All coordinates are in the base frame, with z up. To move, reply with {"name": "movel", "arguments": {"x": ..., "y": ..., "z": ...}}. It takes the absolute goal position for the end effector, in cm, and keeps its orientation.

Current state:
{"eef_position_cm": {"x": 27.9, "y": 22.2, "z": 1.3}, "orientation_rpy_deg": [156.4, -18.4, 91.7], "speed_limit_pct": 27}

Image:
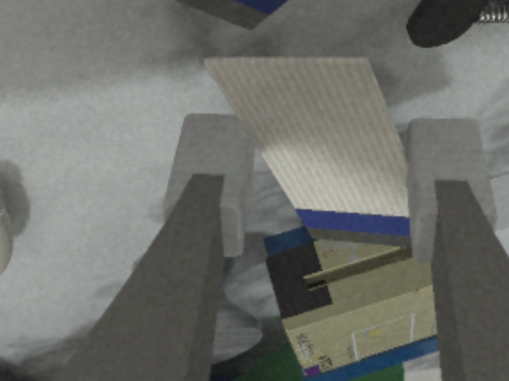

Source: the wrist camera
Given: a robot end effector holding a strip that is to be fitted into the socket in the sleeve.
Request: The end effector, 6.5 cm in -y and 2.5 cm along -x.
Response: {"name": "movel", "arguments": {"x": 25.4, "y": 15.7, "z": 1.3}}
